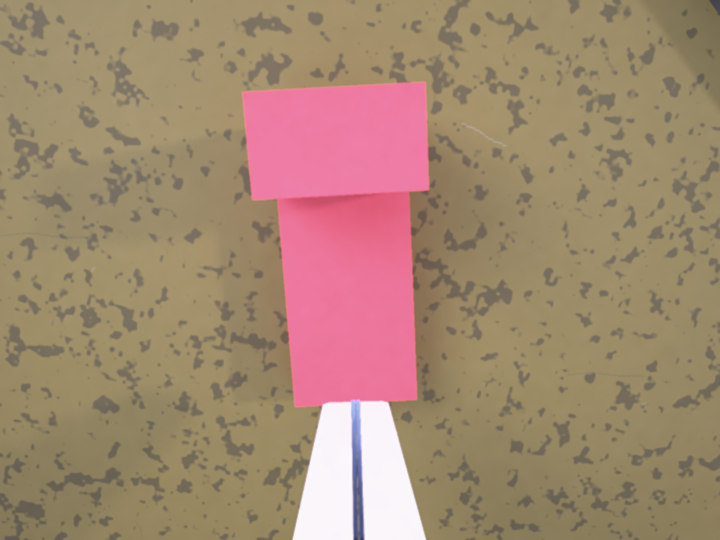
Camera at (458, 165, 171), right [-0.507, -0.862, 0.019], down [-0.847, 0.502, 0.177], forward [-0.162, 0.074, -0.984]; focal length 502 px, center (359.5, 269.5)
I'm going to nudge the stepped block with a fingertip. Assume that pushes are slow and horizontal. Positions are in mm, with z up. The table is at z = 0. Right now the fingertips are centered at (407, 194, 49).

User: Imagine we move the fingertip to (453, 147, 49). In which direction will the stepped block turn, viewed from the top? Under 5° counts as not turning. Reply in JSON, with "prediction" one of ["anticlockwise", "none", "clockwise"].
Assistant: {"prediction": "anticlockwise"}
